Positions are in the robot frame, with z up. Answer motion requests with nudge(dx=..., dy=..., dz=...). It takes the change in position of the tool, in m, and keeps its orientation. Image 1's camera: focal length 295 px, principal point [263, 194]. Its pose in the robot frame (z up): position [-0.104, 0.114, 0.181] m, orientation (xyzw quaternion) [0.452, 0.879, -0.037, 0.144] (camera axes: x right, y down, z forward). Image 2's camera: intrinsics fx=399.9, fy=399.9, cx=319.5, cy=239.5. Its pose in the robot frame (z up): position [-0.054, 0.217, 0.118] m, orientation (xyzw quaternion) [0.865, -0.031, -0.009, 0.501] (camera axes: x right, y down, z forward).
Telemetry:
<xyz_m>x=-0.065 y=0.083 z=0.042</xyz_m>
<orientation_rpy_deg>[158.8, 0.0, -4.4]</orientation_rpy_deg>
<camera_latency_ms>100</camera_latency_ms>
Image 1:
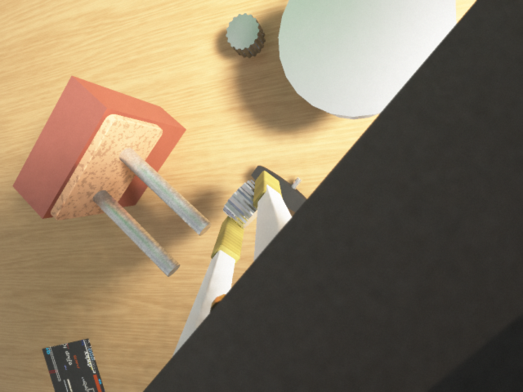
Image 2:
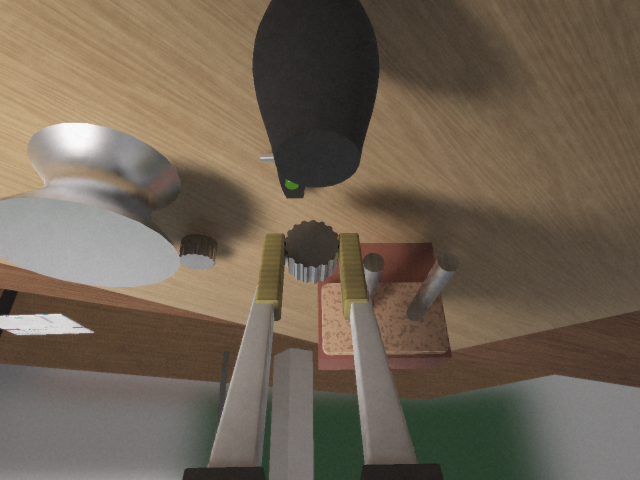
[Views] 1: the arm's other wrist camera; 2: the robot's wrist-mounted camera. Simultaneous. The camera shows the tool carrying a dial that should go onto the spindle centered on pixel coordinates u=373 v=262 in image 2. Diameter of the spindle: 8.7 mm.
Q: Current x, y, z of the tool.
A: x=-0.065 y=0.083 z=0.042
